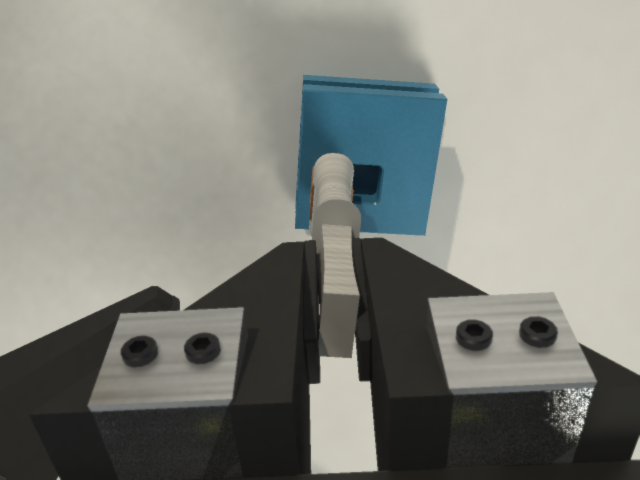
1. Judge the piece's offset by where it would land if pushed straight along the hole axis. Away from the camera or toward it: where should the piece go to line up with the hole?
Away from it

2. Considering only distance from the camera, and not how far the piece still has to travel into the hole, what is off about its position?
It is too close to the camera

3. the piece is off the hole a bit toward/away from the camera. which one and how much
toward, 2.1 mm

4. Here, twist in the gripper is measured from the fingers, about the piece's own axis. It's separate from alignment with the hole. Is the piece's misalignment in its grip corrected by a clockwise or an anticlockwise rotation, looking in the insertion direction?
Anticlockwise

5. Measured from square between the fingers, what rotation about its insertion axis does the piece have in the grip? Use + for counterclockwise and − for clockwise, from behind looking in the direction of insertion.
-7.8°

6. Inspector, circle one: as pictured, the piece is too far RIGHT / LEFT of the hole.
Left

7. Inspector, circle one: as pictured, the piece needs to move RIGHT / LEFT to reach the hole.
Right
